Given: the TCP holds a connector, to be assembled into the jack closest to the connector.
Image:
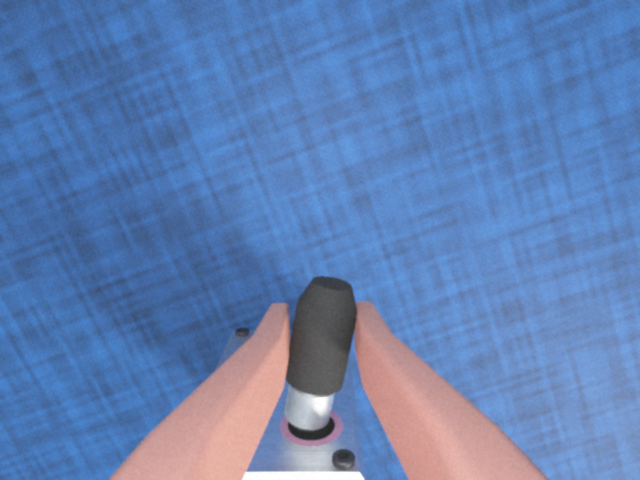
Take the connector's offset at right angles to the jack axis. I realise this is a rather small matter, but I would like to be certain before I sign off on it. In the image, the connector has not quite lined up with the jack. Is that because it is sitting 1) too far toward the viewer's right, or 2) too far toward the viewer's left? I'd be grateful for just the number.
2

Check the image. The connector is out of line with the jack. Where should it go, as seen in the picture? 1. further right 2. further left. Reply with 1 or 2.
1

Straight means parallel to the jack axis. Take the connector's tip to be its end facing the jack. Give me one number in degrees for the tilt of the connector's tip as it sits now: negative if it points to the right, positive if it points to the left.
+10°

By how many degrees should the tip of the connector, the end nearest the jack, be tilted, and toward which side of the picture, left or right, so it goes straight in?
10° to the right

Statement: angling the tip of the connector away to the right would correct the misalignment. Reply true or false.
true
